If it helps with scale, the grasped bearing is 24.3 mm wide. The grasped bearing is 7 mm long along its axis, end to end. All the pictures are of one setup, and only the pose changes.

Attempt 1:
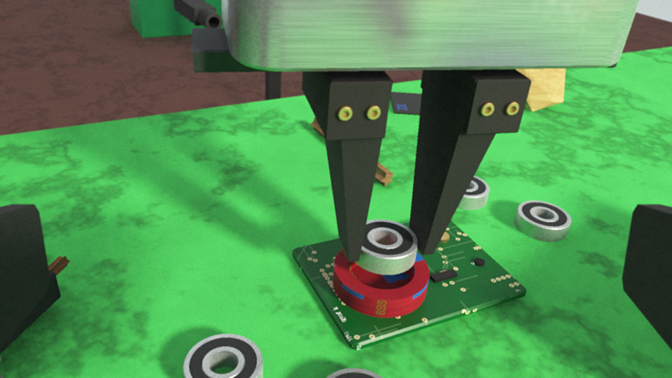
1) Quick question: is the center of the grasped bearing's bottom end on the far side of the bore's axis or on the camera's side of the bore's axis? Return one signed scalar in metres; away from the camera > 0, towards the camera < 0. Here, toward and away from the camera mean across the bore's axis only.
0.000
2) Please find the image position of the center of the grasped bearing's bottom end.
(382, 253)
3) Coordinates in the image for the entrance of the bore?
(381, 267)
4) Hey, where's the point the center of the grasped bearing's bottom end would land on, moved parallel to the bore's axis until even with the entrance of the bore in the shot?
(380, 267)

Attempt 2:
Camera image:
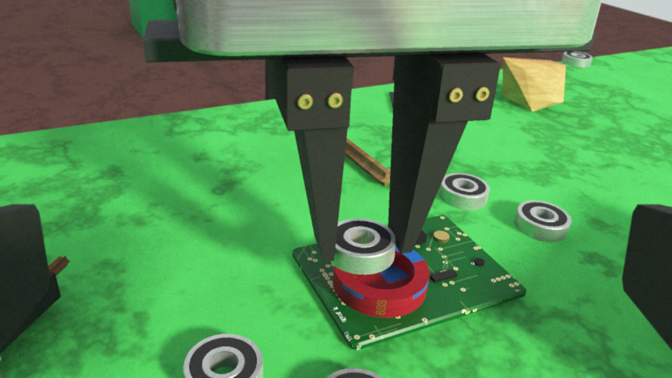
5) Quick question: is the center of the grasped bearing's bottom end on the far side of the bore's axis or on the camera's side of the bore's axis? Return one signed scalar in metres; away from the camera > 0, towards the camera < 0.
-0.007
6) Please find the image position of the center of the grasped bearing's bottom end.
(360, 253)
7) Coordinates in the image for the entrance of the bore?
(381, 267)
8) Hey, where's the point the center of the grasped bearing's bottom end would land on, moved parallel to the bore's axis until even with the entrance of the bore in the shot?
(358, 275)

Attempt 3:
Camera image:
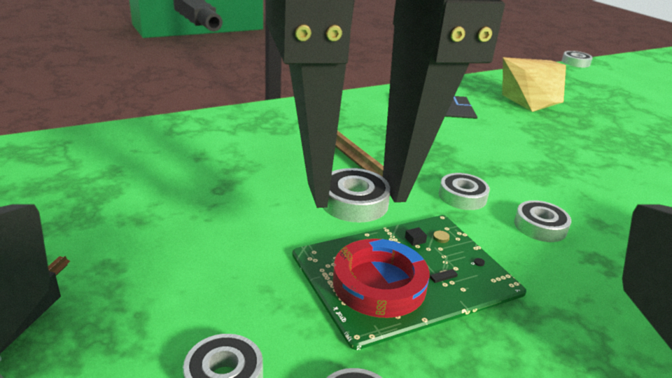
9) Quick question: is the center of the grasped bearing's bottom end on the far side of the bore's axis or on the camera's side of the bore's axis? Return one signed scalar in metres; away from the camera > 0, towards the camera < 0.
0.000
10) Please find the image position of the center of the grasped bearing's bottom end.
(354, 202)
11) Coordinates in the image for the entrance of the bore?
(381, 267)
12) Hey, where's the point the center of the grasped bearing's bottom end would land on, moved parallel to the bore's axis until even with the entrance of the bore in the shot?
(348, 262)

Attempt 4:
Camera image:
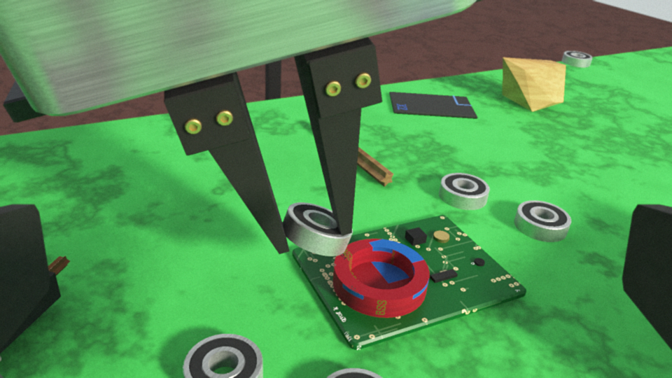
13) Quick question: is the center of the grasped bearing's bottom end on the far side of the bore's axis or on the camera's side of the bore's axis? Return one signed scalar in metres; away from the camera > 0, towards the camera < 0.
-0.007
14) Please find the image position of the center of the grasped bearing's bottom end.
(313, 236)
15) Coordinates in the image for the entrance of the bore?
(381, 267)
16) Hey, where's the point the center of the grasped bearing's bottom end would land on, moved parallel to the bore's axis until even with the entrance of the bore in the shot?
(311, 271)

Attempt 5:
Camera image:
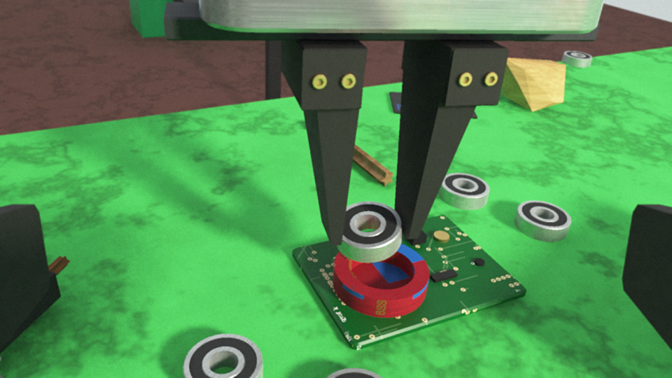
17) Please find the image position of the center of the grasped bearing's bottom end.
(368, 237)
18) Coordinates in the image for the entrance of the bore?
(381, 267)
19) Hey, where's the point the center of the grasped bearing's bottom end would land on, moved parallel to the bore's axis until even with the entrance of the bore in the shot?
(364, 266)

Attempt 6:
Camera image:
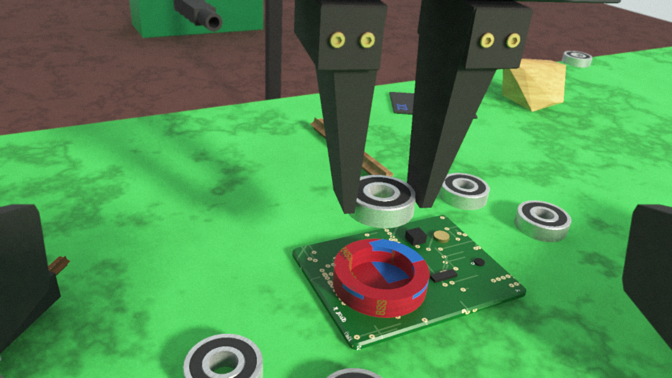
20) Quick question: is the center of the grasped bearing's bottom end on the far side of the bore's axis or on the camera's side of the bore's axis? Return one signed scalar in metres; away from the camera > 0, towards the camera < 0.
+0.001
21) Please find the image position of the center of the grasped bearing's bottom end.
(379, 208)
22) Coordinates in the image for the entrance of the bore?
(381, 267)
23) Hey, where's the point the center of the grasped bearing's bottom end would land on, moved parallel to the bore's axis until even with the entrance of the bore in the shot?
(372, 263)

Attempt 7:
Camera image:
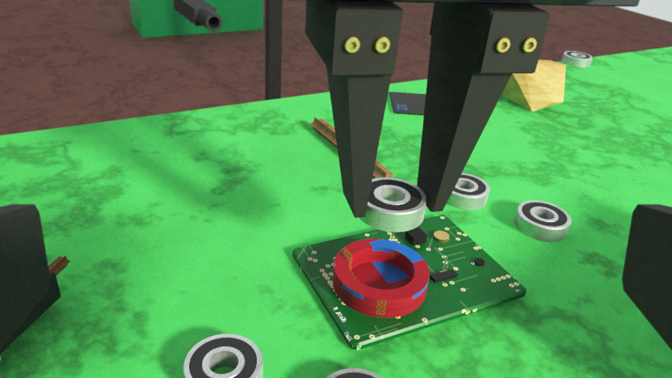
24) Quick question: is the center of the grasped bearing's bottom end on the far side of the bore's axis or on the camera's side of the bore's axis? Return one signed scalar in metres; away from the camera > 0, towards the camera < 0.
0.000
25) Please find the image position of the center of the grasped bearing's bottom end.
(389, 212)
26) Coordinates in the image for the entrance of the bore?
(381, 267)
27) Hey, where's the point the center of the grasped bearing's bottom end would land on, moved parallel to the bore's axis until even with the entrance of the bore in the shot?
(381, 267)

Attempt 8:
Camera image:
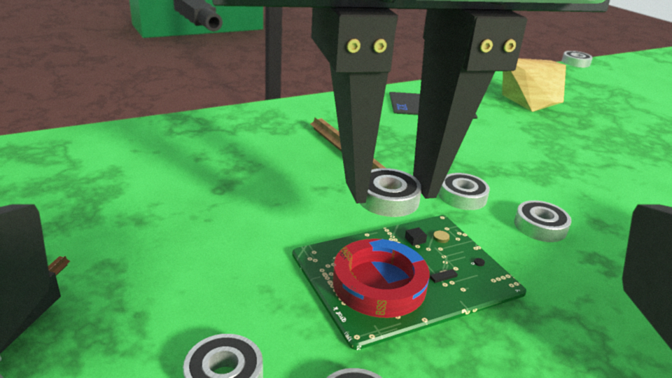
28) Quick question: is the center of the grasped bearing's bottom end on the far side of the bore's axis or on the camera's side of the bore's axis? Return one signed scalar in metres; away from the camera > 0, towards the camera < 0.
+0.019
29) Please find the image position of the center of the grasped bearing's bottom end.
(388, 199)
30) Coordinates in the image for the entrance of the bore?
(381, 267)
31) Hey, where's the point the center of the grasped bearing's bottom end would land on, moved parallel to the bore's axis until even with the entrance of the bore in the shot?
(382, 238)
